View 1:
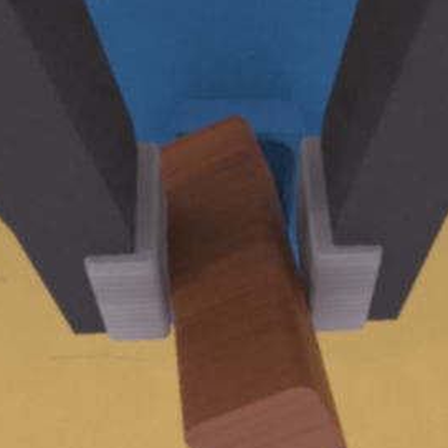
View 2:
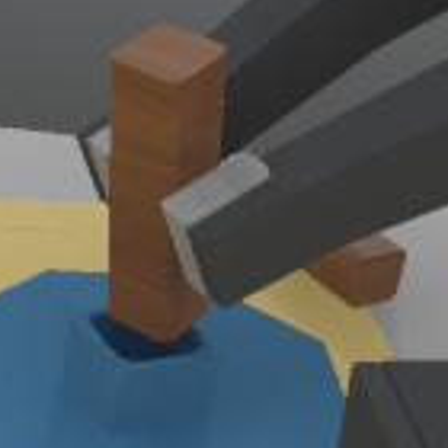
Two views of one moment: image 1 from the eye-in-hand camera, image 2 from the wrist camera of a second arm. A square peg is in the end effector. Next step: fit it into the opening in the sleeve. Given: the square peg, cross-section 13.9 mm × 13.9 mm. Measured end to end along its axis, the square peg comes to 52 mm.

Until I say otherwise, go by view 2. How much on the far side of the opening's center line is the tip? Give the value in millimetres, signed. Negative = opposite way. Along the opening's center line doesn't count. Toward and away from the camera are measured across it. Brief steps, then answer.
View 2: tip at (159, 309), opening at (144, 331)
View 1: tip at (217, 168), opening at (240, 192)
Let g be the gap along the axis, d the offset away from view 2's camera, and s the offset to the right in view 2
s ≈ 1.8 mm
In view 2 it looks 4.2 mm out along the axis: 0.85 g + 0.53 d = 4.2
In view 1 it looks -3.7 mm out along the axis: 0.41 g - 0.59 d - 0.7 s = -3.7
Solving: g = 1.6 mm, d = 5.3 mm
So: 5.3
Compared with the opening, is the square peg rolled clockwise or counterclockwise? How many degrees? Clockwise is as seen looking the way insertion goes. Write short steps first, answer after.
Across its tip, its midline runs from (128, 294) to (190, 326)
Matched to the opening, that would run from (140, 287) to (178, 332)
So it's rolled about 24° counterclockwise
So: counterclockwise, 24°
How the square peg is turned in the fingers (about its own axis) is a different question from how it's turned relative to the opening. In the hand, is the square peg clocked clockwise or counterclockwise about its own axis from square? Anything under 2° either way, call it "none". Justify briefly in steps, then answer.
Across its tip, its midline runs from (128, 294) to (190, 326)
Square in the fingers, that would run from (139, 288) to (179, 332)
So it's rolled about 21° counterclockwise
So: counterclockwise
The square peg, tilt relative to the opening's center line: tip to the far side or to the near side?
far side
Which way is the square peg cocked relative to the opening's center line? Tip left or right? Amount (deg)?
right, 6°
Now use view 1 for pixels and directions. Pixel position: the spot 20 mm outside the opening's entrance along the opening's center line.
(247, 254)
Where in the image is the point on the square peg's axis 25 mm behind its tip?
(237, 276)
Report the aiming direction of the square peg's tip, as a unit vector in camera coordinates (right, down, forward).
[-0.17, -0.69, 0.70]
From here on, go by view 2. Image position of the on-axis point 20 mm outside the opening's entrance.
(161, 232)
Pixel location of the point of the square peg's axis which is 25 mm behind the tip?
(163, 194)
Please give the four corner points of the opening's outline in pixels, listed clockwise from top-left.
(84, 315), (162, 302), (206, 348), (126, 363)
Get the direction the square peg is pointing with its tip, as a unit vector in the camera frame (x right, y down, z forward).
[0.07, 0.76, 0.64]
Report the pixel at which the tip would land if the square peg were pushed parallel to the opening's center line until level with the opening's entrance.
(157, 317)
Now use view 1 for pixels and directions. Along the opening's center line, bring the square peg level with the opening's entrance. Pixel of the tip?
(217, 164)
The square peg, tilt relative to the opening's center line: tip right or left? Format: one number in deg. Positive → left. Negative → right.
3
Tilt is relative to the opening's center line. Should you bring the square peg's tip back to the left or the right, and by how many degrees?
The right, 3°
